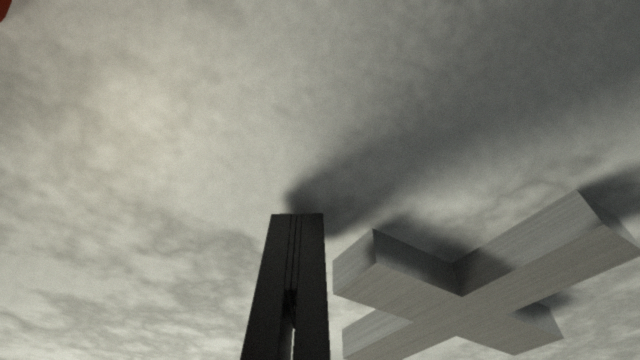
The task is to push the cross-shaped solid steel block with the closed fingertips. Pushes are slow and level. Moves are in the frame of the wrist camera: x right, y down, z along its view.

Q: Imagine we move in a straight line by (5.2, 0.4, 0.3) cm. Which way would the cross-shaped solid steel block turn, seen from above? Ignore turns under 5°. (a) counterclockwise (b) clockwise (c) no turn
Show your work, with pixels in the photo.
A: The push goes from (300, 237) to (466, 248).
In the photo, it goes mostly right.
The center of mass is at (453, 301).
The push's line passes above the center of mass.
Pushing right, above the center of mass, turns it clockwise.
Answer: b
